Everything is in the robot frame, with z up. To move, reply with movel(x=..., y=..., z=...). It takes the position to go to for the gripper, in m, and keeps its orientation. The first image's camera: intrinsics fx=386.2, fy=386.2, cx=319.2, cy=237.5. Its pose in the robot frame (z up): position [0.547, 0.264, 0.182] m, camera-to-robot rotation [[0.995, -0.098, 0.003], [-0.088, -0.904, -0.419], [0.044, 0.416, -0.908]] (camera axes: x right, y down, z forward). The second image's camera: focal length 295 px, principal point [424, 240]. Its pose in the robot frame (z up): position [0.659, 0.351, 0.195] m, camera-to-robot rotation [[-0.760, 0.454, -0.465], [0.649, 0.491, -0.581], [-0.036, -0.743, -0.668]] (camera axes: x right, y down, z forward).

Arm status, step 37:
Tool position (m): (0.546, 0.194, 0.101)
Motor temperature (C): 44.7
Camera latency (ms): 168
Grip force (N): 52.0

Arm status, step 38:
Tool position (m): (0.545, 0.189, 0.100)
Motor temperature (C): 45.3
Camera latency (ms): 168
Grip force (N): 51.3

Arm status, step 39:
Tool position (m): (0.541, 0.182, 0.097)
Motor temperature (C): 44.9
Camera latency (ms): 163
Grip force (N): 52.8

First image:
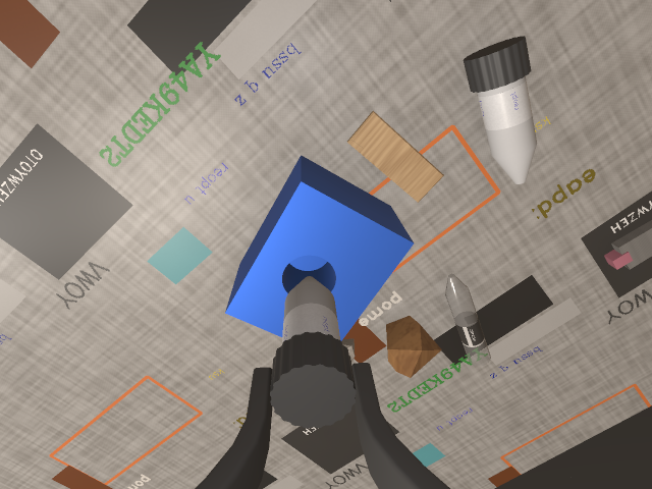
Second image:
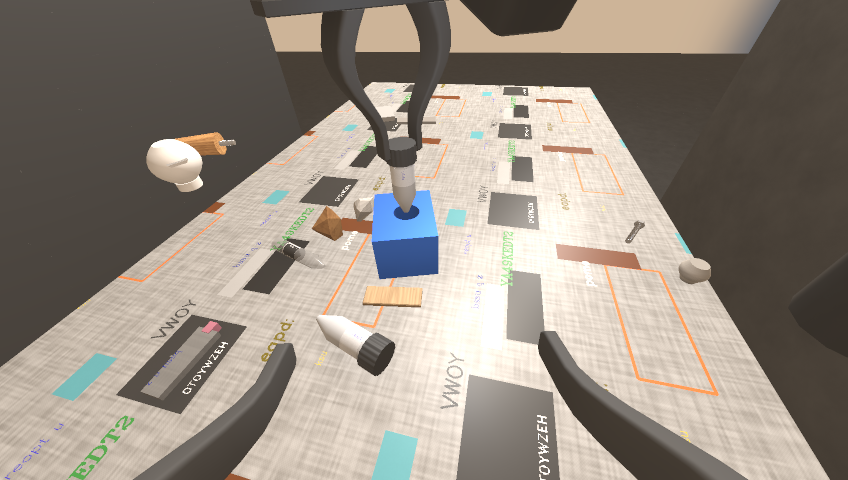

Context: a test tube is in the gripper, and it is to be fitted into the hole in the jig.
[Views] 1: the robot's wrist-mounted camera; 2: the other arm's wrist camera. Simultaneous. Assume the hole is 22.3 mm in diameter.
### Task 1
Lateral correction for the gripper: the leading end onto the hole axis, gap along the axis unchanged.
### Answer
movel(x=0.541, y=0.182, z=0.097)

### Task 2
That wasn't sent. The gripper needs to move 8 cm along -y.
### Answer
movel(x=0.541, y=0.102, z=0.097)

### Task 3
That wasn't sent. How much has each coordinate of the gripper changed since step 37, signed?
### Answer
(-0.005, -0.012, -0.004)

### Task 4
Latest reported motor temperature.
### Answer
44.9 C
